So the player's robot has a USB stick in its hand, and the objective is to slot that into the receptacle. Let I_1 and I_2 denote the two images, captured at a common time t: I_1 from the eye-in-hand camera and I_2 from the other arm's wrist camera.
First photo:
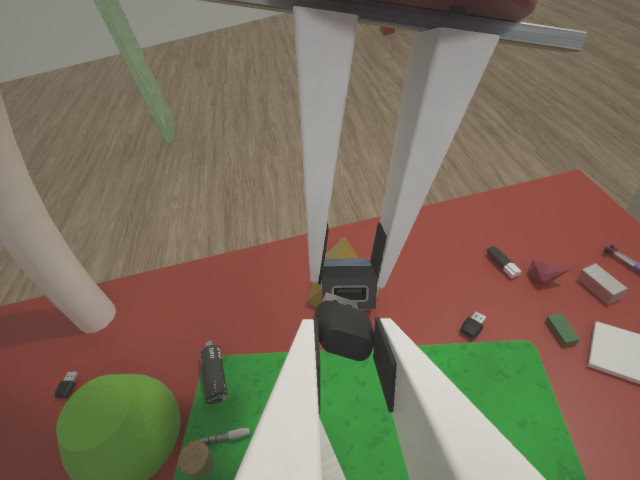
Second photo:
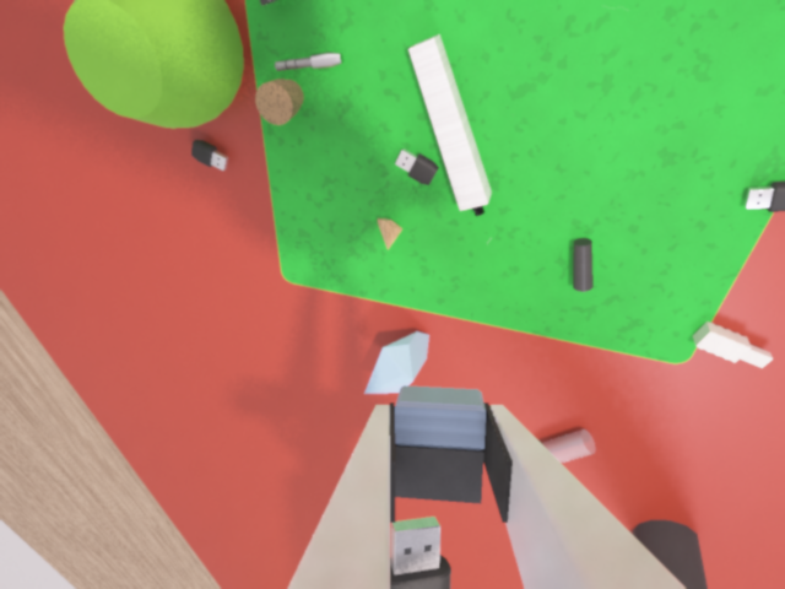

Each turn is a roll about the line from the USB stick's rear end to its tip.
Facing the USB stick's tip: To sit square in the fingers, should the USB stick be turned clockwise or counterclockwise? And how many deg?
20 deg clockwise

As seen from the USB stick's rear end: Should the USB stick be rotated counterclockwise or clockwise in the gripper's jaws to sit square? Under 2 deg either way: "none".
counterclockwise
